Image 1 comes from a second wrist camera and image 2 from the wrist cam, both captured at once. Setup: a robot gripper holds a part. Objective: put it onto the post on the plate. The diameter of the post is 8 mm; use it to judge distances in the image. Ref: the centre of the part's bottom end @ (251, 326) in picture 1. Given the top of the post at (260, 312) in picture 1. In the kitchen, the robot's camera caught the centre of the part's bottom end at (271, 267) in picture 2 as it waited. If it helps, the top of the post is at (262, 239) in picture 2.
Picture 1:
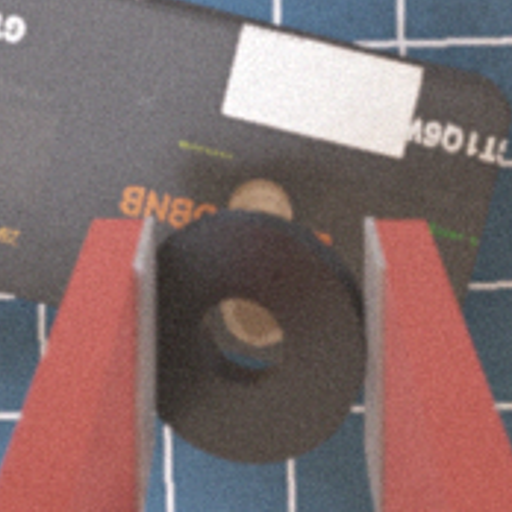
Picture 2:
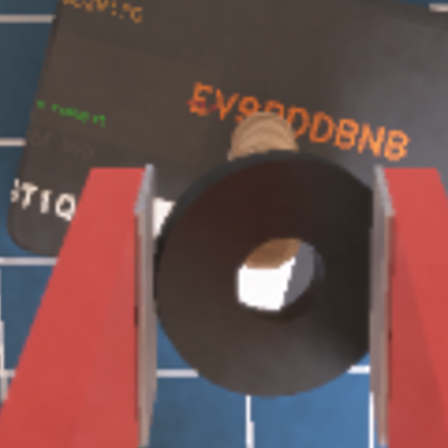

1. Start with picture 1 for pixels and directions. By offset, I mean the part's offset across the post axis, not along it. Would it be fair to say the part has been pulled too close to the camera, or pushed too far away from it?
pulled
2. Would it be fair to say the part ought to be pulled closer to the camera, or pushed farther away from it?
pushed
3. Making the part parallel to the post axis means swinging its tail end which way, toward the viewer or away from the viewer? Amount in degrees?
2 degrees toward
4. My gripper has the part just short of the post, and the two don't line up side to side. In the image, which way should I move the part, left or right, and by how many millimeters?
Right, 0.9 mm
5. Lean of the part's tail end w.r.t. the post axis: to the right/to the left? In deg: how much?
14 degrees left
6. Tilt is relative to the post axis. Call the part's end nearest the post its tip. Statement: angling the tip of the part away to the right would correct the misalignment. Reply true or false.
false
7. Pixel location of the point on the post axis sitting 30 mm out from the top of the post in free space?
(260, 439)
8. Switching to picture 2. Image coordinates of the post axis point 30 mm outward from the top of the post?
(262, 355)
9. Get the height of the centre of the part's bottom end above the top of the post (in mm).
6.3
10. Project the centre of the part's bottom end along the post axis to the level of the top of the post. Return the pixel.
(271, 246)
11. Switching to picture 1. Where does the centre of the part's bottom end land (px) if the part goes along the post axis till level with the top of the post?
(251, 304)
